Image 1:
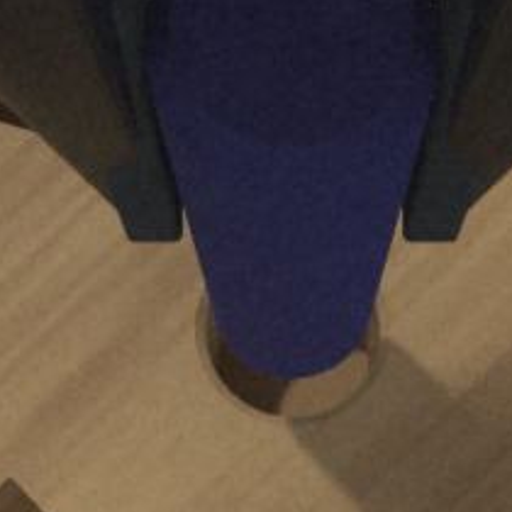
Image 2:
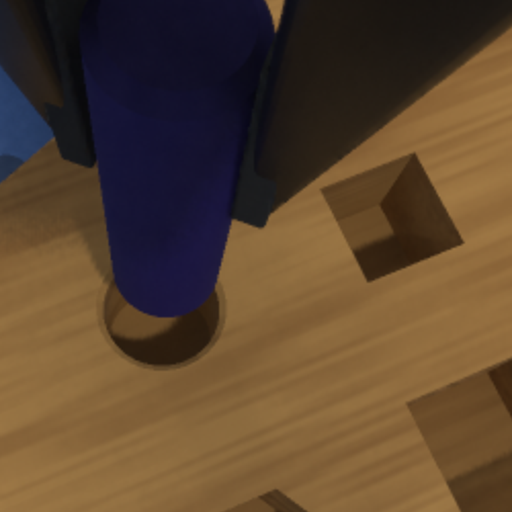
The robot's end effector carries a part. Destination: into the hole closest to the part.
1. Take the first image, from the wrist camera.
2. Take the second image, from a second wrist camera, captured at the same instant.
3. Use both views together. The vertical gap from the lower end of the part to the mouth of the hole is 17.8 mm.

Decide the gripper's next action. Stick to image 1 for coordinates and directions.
It's lined up and straight, so guide it straight in.
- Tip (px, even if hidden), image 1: (292, 304)
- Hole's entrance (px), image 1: (292, 328)
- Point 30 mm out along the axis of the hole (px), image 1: (292, 265)
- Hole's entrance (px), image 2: (161, 307)
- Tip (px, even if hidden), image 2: (165, 270)
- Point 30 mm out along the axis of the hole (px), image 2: (164, 250)
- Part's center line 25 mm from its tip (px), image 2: (168, 211)
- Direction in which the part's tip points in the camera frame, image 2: [-0.03, 0.21, 0.98]
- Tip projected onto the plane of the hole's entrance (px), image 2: (163, 302)
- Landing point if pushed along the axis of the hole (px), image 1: (292, 337)
